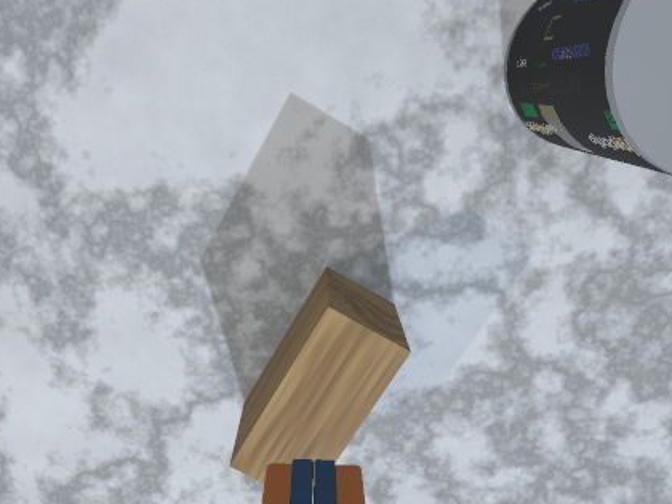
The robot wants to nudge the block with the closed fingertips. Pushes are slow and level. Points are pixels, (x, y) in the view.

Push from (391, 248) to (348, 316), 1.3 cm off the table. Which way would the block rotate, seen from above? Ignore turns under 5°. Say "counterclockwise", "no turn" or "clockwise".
no turn

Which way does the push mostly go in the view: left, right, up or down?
down
